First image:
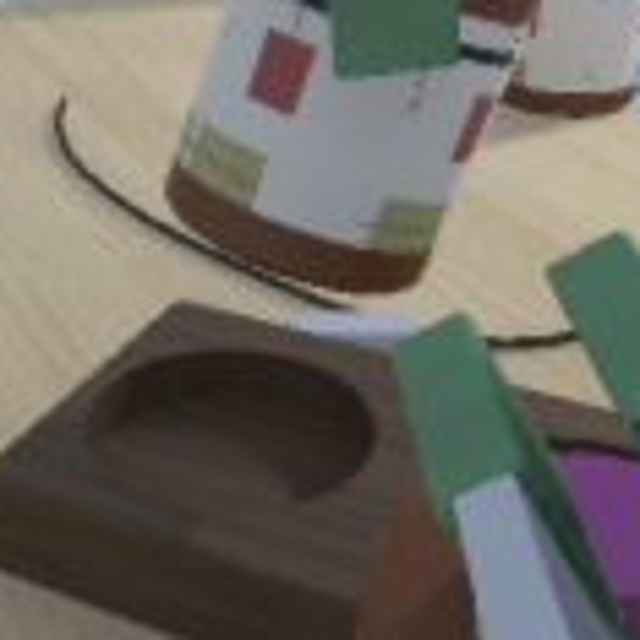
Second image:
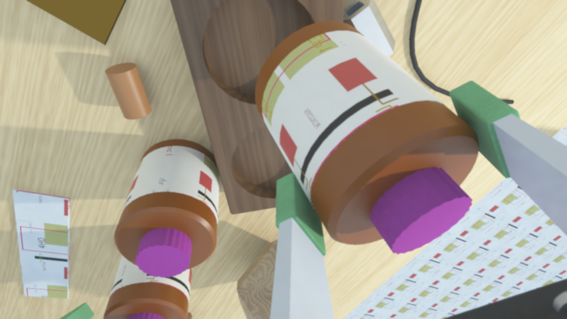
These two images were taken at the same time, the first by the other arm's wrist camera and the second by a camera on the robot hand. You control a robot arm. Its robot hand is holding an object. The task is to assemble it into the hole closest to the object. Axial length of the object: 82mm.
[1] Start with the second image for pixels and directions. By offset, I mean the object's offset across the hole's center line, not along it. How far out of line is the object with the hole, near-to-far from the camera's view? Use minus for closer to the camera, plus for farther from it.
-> +8.0 mm
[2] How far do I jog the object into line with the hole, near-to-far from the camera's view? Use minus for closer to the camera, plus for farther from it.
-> -8.0 mm
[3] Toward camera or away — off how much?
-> 8.0 mm away from the camera.
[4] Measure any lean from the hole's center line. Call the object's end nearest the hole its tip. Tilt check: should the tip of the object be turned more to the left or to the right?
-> right
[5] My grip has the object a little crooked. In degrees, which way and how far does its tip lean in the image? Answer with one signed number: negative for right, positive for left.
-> 11°
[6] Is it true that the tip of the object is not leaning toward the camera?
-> No
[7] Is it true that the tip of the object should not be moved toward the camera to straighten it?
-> Yes
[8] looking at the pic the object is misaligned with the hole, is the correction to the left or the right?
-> to the left
